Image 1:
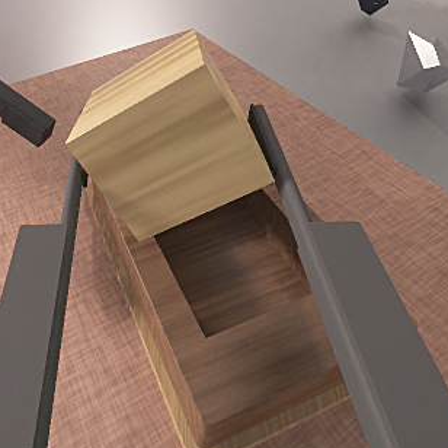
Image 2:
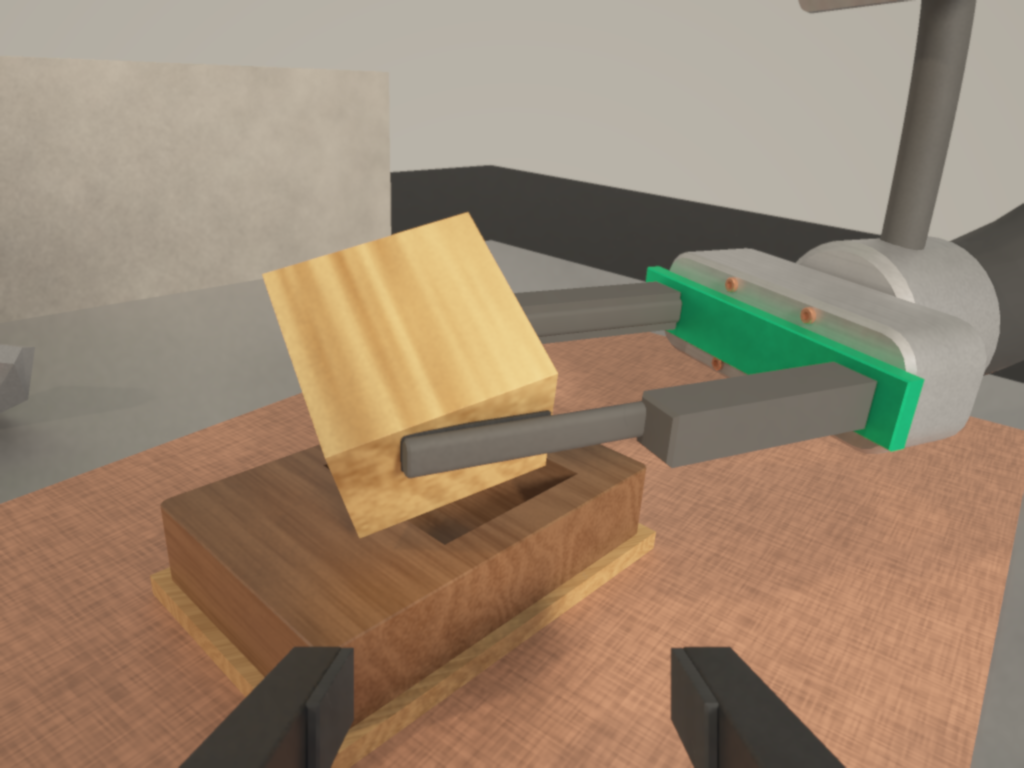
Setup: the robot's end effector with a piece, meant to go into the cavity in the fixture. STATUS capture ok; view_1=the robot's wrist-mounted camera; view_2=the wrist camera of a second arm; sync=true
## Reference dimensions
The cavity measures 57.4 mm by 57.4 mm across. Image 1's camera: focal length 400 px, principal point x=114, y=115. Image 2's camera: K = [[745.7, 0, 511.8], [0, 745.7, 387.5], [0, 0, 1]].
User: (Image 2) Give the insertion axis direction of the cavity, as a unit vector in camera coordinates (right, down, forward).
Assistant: [-0.05, 0.92, 0.40]
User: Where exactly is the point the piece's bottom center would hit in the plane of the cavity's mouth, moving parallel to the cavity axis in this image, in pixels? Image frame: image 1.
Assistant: x=194, y=214
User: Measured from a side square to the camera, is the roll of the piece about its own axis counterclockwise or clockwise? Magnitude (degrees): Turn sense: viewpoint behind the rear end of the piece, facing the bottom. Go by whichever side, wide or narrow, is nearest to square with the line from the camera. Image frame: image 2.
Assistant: Counterclockwise, 12 degrees
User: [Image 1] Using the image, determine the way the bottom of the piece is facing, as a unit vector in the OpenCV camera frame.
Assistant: [0.55, 0.79, 0.26]
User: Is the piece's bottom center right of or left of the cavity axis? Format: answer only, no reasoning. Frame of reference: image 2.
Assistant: Left
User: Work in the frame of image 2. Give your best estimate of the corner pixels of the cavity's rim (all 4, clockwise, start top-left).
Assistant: x=322, y=465, x=456, y=414, x=578, y=473, x=444, y=545
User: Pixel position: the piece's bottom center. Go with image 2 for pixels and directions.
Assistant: x=420, y=421
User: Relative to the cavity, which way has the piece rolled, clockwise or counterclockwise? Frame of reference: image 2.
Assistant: Clockwise
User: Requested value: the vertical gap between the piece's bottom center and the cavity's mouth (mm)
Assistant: 26 mm
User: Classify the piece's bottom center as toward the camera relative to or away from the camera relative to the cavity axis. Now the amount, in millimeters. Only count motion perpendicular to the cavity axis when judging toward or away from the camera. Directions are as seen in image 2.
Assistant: Toward, 18 mm
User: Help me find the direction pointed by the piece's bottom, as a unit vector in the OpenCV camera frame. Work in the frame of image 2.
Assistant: [-0.02, 0.52, 0.85]
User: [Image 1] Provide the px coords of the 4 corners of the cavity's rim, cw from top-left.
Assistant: x=142, y=213, x=251, y=176, x=341, y=281, x=205, y=338
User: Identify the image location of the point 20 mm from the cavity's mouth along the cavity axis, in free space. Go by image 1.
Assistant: x=238, y=213
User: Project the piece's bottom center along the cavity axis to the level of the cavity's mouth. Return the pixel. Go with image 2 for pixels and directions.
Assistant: x=420, y=500
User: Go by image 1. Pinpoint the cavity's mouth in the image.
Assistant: x=232, y=244
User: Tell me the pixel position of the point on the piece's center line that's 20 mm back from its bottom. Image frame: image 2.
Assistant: x=414, y=383
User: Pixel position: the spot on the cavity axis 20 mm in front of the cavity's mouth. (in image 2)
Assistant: x=453, y=412
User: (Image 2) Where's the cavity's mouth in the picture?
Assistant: x=451, y=469
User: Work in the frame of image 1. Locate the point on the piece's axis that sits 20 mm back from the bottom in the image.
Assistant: x=173, y=135
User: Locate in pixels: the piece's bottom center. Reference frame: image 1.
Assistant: x=198, y=174
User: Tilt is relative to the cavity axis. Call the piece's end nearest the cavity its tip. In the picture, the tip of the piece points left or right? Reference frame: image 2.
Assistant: right
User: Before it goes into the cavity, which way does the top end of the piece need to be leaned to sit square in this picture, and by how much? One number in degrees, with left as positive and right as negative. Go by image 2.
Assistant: -4°
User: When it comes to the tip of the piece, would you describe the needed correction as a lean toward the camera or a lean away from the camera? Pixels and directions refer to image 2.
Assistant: Toward
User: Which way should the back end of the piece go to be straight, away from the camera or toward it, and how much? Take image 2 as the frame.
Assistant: Away from the camera, 35 degrees.
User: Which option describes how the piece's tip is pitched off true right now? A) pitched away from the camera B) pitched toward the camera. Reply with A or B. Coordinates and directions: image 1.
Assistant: B
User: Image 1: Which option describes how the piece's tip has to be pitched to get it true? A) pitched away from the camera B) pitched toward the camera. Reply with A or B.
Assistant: A
